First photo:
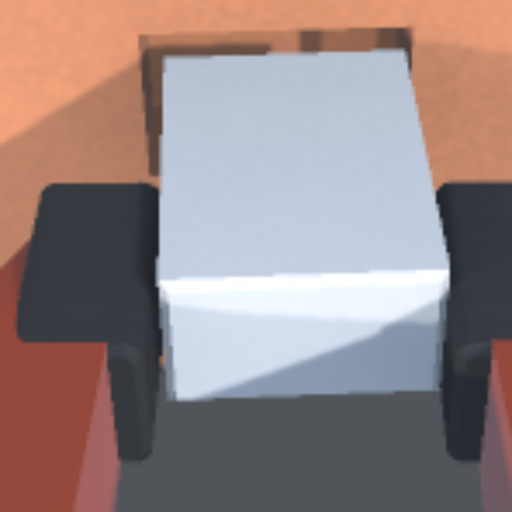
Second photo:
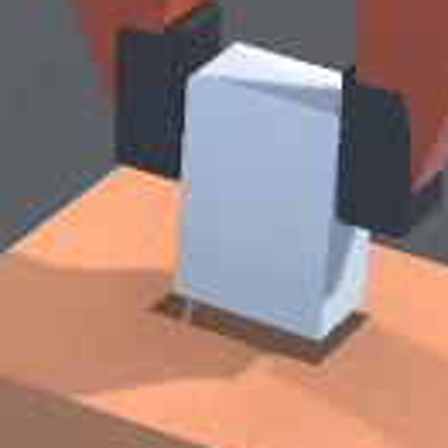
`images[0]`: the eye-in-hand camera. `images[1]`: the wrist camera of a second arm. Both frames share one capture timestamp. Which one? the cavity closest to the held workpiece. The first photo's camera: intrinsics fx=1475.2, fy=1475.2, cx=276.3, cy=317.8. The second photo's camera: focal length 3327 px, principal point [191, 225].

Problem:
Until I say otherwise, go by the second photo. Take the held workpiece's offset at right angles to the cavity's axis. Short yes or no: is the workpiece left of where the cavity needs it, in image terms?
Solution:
No
